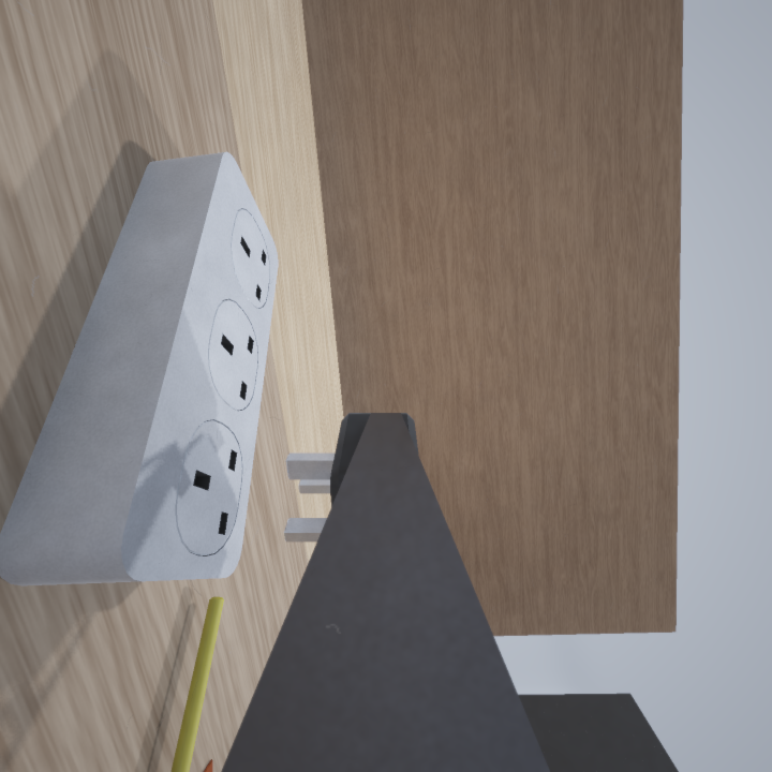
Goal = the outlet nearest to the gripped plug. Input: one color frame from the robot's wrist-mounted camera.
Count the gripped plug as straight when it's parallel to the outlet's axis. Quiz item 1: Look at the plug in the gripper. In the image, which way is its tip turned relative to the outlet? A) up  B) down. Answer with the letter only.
A

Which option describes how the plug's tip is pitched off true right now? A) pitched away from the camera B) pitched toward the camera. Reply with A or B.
B

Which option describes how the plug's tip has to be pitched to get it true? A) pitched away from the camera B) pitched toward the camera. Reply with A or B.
A

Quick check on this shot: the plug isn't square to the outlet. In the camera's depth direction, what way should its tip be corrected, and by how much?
Away from the camera, 5°

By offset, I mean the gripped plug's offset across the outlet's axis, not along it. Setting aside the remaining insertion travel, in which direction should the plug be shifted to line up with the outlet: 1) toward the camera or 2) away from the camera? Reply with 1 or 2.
1

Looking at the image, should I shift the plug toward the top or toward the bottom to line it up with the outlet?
Shift it toward the top of the image.

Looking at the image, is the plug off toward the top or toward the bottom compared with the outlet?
It's off toward the bottom of the image.
